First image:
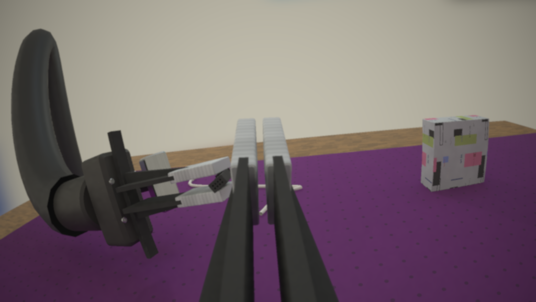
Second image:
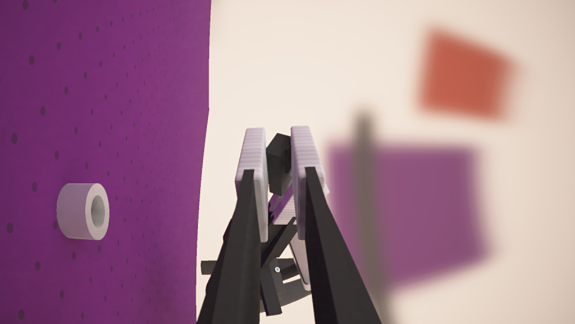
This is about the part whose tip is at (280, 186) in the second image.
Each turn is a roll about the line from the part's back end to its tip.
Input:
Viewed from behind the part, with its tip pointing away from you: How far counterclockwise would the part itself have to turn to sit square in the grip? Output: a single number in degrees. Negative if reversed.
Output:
26
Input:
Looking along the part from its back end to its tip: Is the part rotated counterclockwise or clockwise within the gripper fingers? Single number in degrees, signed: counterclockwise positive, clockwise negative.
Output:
-26
